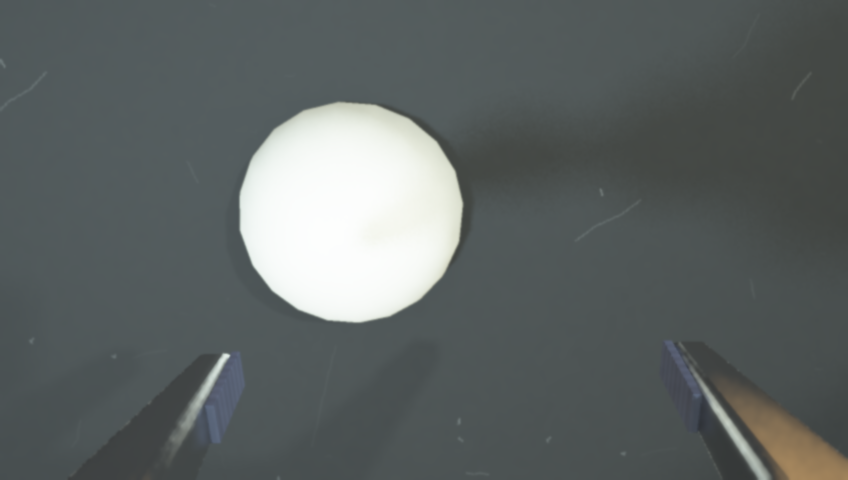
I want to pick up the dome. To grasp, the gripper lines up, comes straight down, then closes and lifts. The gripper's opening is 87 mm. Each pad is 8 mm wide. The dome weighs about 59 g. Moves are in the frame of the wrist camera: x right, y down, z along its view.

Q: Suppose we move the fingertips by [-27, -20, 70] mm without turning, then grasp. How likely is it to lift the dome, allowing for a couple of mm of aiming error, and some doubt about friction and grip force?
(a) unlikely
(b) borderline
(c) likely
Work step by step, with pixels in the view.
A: Open fingertips: [209, 263] and [495, 254]
Their height above the table: 24 mm
Way in: clear.
The fingers overlap it by 12 mm from their tips.
They meet a corner or a slope.
That's too steep for friction to hold.
Answer: a
